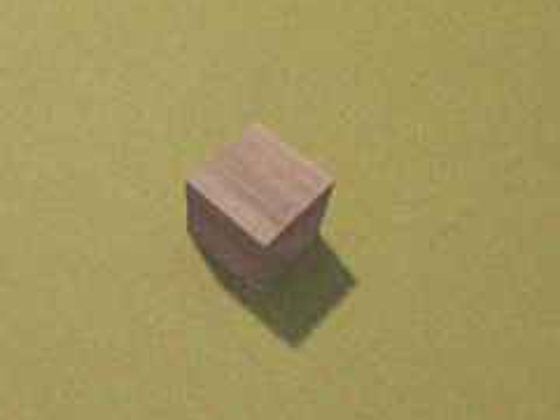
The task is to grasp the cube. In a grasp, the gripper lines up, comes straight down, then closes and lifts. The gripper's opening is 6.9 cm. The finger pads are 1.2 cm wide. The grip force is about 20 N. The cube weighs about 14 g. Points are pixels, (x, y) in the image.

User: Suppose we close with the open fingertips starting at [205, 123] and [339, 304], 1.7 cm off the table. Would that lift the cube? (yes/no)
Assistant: yes
